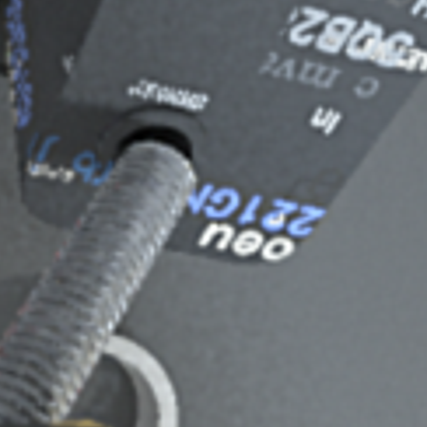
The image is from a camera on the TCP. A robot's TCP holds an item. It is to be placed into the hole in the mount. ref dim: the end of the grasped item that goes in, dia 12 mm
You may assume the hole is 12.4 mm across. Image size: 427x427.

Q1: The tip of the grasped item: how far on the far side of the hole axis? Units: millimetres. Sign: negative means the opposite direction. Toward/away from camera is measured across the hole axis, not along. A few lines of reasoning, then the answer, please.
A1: Tip at (157, 173), hole at (152, 156)
Gap along the axis ≈ 5.1 mm
Pushed straight in, it lands at (152, 151)
Its miss has a component of 4.9 px closer to the camera
Scale that way ≈ 4.95 px/mm
Offset = 4.9 / 4.95 = 1.0 mm
Answer: -1.0
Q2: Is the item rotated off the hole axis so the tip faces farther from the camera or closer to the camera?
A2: farther
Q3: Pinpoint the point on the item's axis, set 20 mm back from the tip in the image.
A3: (106, 256)
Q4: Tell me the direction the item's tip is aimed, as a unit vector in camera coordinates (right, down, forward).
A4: [0.48, -0.63, 0.62]
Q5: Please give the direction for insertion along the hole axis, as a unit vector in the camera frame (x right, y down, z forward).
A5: [-0.01, -0.71, 0.70]
